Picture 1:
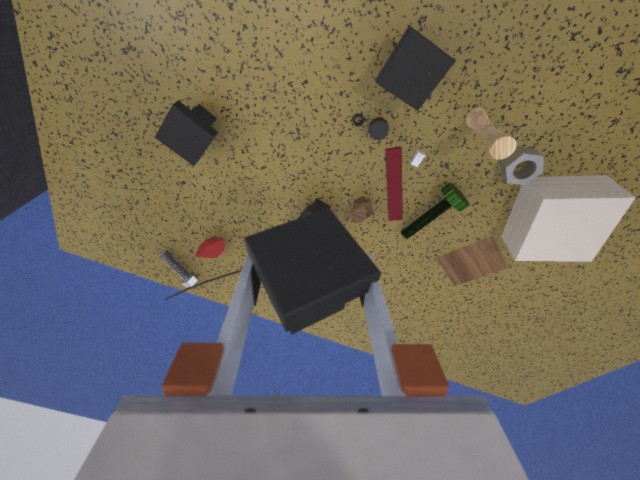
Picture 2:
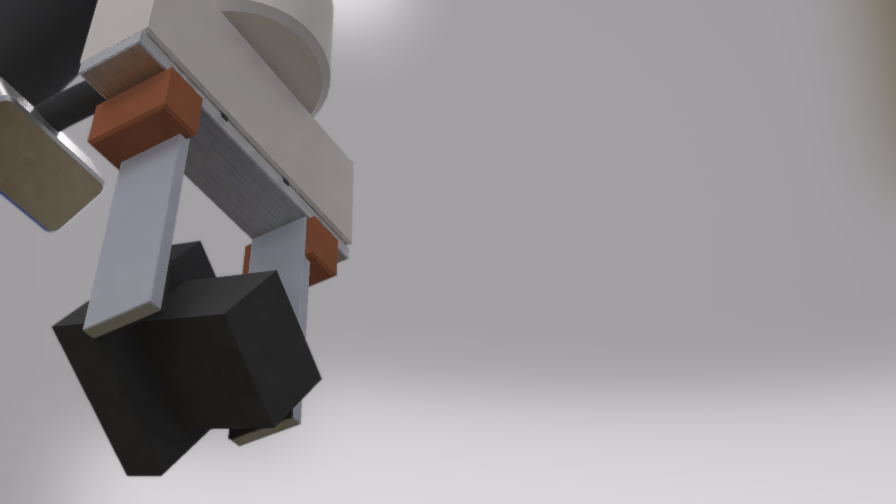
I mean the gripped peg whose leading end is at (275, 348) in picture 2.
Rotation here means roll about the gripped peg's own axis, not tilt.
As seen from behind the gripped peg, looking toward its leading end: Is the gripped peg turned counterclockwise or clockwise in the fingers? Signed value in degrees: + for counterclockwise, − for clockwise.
28

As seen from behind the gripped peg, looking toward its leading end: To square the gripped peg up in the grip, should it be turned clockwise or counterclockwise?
Clockwise
